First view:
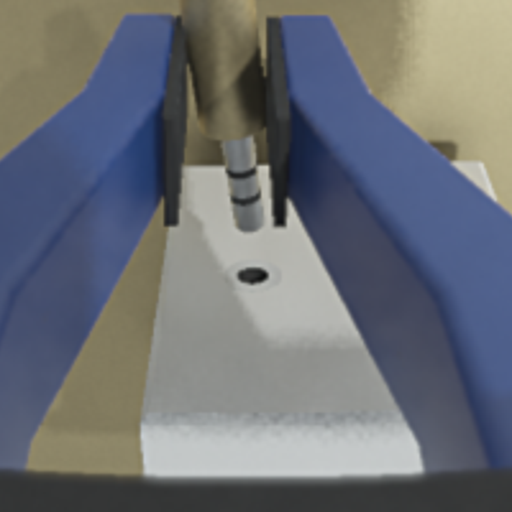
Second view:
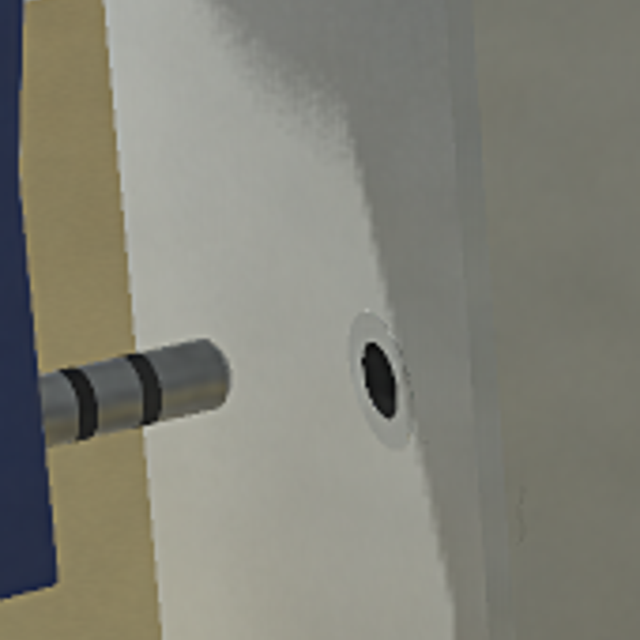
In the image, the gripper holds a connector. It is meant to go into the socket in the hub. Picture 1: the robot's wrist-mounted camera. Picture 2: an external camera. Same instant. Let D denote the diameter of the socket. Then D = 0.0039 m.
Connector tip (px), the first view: [250, 226]
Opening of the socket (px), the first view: [252, 275]
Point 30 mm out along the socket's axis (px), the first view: [248, 45]
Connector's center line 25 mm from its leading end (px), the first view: [220, 30]
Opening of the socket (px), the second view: [380, 380]
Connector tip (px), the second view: [218, 371]
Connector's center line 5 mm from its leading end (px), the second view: [129, 391]
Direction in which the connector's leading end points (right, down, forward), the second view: [0.88, -0.16, 0.44]
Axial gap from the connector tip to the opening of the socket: 8.6 mm
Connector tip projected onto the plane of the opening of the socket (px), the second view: [378, 331]
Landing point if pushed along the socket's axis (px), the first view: [251, 288]
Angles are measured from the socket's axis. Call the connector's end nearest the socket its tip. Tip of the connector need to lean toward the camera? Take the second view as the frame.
Yes
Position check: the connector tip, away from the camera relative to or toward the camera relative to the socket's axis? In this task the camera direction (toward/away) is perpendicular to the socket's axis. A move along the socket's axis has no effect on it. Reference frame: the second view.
Toward
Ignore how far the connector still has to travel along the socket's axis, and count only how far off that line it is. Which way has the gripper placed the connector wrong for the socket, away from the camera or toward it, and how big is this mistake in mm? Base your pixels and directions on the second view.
Toward the camera, 1.2 mm.
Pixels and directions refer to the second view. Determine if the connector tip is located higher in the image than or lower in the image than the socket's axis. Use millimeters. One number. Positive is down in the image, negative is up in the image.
-2.3
